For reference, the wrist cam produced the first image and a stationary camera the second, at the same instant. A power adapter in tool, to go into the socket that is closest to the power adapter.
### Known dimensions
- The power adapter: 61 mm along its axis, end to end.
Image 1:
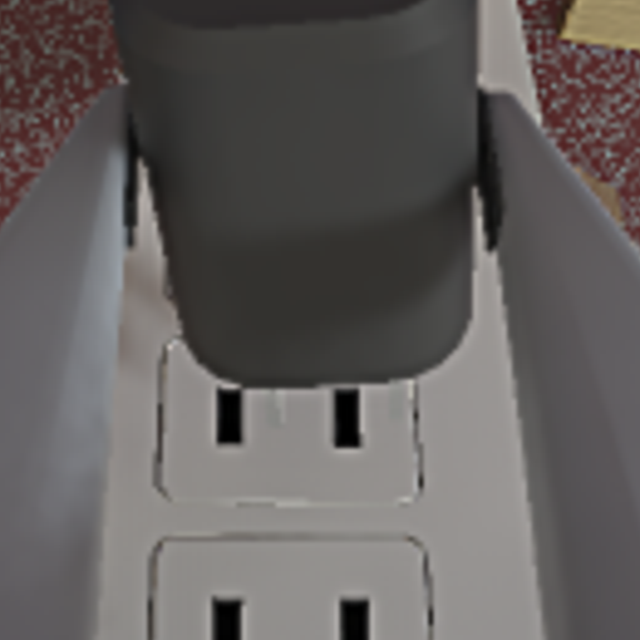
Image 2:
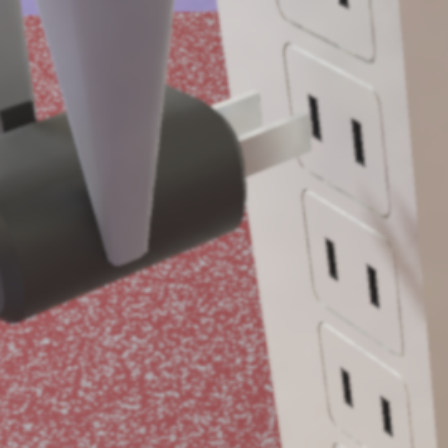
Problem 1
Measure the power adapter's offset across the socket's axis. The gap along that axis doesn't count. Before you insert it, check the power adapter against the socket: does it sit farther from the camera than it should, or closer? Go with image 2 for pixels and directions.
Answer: Farther

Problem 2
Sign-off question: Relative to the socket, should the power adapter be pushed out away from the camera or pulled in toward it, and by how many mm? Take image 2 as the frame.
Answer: In toward the camera, 3 mm

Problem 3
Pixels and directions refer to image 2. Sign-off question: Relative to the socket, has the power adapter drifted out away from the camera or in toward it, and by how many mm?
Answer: Out away from the camera, 3 mm

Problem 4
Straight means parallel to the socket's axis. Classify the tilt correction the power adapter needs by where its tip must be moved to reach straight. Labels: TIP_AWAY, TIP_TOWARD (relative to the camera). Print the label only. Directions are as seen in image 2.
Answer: TIP_TOWARD

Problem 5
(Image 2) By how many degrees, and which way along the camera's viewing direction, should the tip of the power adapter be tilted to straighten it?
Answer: 7° toward the camera

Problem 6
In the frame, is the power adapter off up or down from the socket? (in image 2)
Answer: up

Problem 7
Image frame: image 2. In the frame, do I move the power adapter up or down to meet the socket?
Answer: down

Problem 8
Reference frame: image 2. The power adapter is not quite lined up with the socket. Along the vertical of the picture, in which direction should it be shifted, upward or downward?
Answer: Downward
